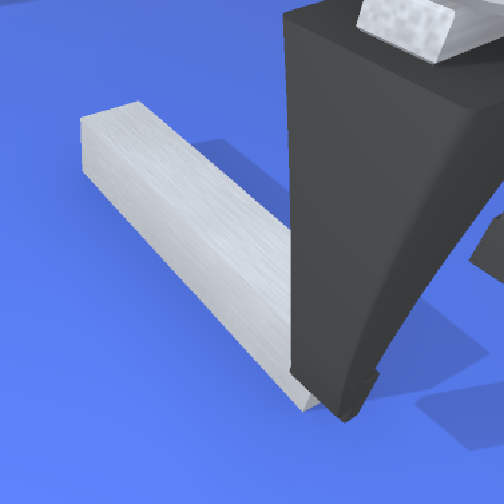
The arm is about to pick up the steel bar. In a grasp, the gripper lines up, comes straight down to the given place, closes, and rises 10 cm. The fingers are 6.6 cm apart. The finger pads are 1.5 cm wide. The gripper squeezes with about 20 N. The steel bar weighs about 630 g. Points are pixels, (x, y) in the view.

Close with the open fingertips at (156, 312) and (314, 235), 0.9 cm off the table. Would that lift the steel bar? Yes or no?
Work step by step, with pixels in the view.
Way in: clear.
The fingers overlap it by 1.5 cm from their tips.
Width at the pads: 2.6 cm
Once gripped, the pads press on it head-on.
Weight: about 630 g
Center of mass: (207, 230), 1.8 cm horizontally from the middle of where it's gripped
The pads can hold that.
Answer: Yes
